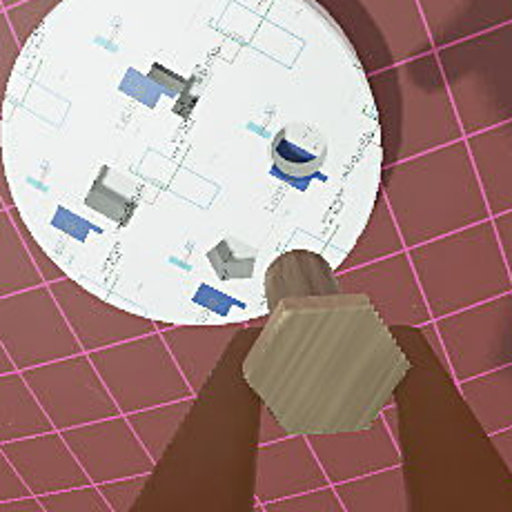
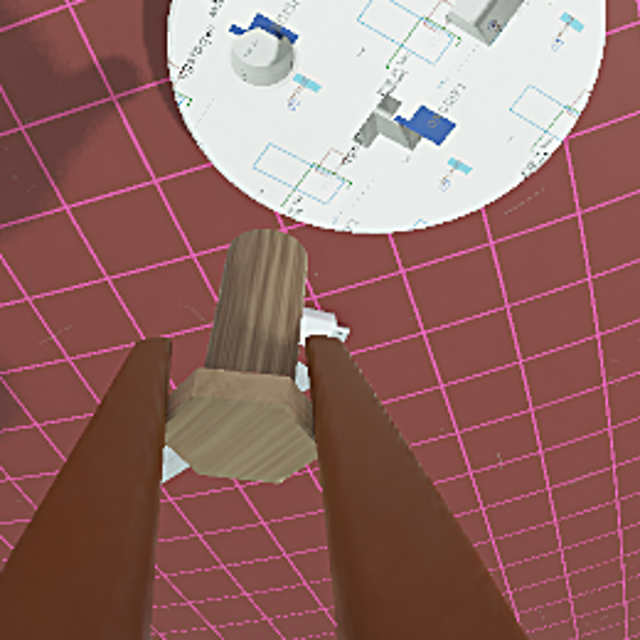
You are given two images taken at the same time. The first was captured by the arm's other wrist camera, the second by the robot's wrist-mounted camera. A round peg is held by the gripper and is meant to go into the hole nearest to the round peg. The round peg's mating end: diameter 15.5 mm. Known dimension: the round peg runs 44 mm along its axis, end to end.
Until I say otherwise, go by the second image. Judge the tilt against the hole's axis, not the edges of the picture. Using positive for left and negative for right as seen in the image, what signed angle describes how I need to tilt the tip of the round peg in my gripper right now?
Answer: 7°

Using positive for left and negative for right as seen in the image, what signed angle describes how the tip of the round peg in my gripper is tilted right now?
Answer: -7°

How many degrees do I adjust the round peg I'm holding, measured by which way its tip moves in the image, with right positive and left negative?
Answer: -7°

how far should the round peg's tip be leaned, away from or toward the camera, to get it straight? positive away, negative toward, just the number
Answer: +7°

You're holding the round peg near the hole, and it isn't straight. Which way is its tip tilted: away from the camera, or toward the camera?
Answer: toward
